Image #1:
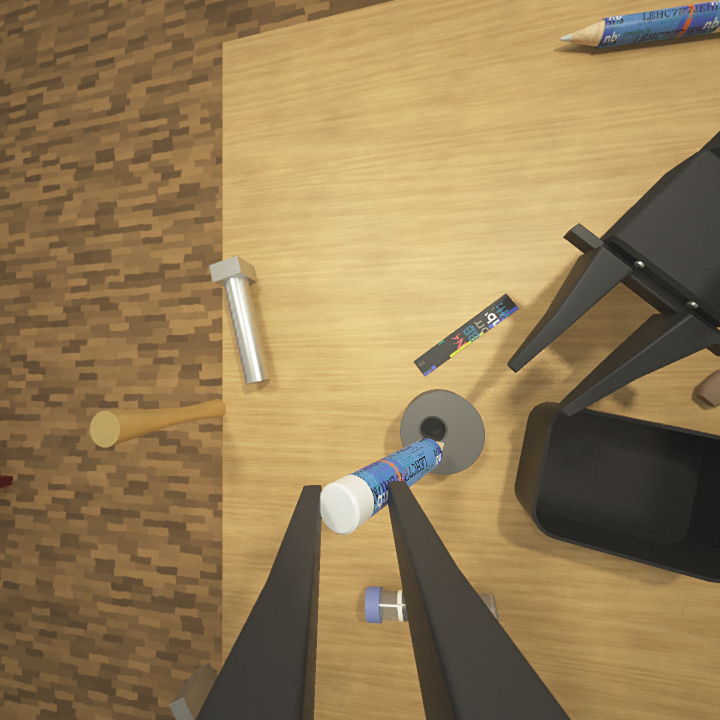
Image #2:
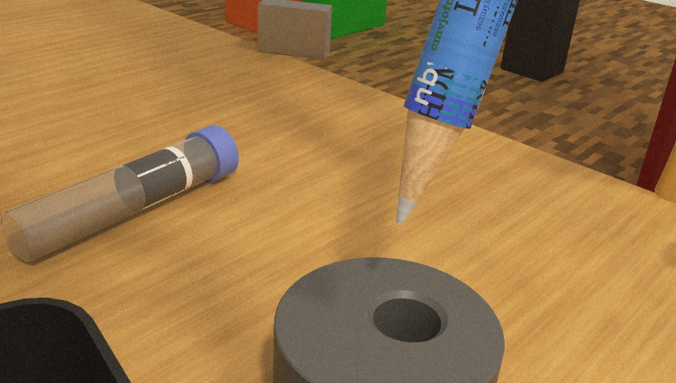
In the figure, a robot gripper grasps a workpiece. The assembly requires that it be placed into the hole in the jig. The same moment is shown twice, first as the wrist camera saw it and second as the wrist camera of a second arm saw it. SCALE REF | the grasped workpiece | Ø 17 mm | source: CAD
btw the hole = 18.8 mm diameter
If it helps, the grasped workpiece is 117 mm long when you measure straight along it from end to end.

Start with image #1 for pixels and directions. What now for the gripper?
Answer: Tilt the workpiece's rear end 21° to the right, pivoting on its leading end. Shift the workpiece 5.2 mm to the left and 2.9 mm toward the top of the picture. Then slide it straight in.
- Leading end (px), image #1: (442,443)
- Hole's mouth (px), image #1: (433,430)
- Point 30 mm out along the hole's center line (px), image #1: (434,439)
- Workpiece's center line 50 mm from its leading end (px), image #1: (413,462)
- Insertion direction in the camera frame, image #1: [0.20, 0.03, 0.98]
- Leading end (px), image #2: (399,223)
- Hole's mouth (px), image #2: (407,315)
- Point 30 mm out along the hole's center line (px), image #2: (420,222)
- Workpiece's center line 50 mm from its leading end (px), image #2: (468,27)
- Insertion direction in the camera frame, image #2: [-0.06, 0.87, 0.49]
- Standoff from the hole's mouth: 30.3 mm
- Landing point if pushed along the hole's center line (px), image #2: (387,318)
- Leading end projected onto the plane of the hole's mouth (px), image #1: (440,434)
